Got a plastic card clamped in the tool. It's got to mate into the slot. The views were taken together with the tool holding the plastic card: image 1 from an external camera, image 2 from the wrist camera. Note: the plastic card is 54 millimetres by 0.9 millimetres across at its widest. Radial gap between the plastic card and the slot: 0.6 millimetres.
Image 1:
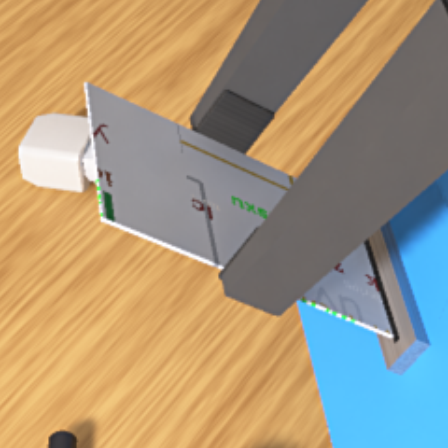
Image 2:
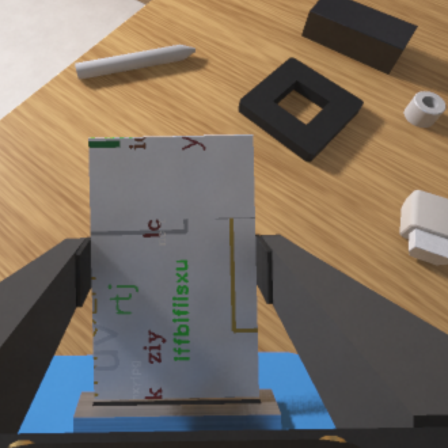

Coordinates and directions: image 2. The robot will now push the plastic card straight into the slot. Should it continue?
Yes. It's lined up and straight, so push it straight in.
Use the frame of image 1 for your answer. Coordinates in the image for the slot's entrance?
(375,270)
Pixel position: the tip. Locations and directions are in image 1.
(370,267)
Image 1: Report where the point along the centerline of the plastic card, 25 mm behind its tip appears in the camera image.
(296,235)
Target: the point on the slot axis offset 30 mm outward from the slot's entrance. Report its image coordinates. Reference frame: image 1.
(286,231)
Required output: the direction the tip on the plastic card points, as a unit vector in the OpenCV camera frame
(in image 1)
[0.80, 0.31, 0.51]
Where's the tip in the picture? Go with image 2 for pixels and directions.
(176,398)
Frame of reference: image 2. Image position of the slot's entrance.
(176,402)
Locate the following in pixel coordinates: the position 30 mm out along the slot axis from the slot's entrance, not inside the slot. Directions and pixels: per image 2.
(174,311)
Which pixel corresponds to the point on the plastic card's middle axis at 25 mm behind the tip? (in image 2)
(174,321)
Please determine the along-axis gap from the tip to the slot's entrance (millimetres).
1.7
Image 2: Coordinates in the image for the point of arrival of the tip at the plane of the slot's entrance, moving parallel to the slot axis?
(176,403)
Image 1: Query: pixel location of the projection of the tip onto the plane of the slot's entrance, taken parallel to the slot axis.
(375,269)
